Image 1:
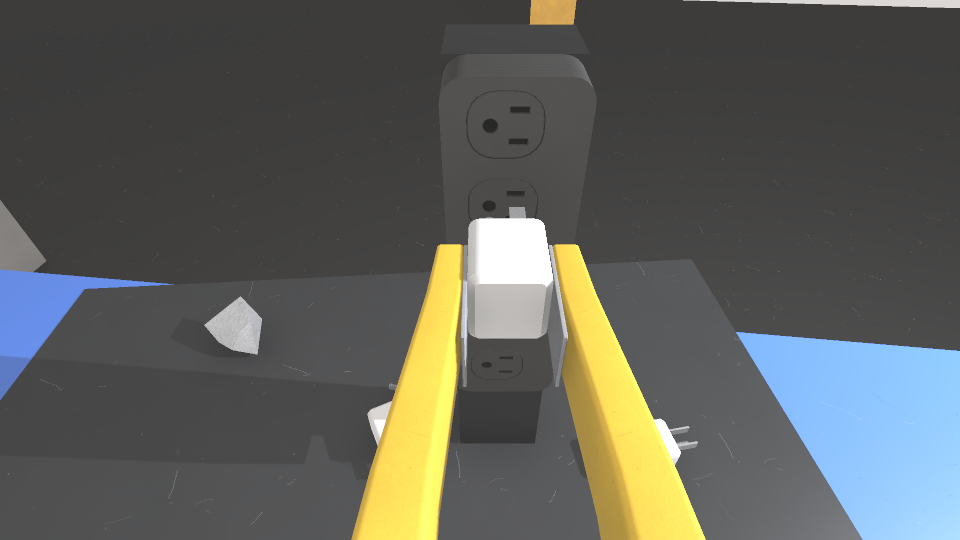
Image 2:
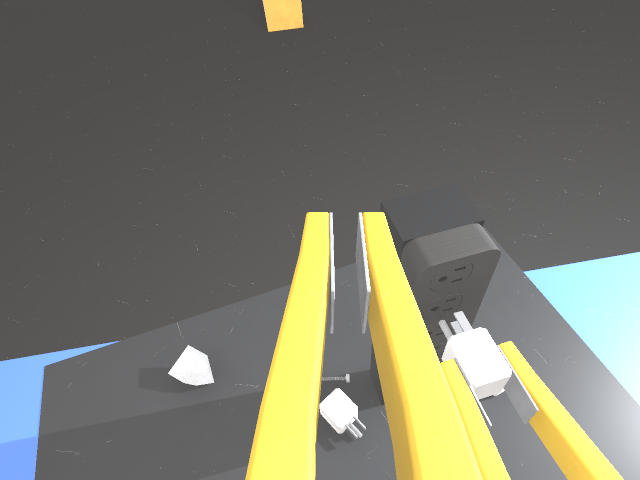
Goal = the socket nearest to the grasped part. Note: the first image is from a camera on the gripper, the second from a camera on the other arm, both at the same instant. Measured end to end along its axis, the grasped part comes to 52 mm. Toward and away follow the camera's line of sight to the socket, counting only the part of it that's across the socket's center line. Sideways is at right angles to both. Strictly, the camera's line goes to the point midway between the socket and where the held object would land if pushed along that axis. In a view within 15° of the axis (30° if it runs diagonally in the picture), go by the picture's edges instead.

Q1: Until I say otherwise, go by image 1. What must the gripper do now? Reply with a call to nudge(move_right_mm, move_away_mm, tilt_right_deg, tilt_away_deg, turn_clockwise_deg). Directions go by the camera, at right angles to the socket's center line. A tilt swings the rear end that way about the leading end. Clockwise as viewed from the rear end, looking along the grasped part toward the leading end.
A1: nudge(0.0, -0.3, 0, 0, 0)
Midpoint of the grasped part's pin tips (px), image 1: (503, 220)
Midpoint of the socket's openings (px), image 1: (502, 206)
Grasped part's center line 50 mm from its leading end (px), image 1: (508, 308)
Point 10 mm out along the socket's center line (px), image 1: (503, 220)
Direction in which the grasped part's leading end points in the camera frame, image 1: [0.00, -0.66, 0.75]
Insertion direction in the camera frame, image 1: [0.00, -0.66, 0.75]
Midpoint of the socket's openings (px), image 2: (442, 307)
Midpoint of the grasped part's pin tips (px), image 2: (449, 318)
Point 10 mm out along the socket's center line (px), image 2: (449, 318)
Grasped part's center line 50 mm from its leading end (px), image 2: (486, 386)
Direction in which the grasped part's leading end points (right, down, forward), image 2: [-0.27, -0.71, 0.65]
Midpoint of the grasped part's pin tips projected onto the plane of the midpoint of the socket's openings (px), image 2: (442, 307)
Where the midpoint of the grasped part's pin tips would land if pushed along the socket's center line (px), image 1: (502, 207)

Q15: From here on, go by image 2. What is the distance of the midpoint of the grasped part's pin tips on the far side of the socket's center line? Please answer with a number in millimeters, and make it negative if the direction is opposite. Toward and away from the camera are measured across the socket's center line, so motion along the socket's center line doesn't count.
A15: 0

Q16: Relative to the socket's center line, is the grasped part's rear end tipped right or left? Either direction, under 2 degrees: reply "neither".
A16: neither
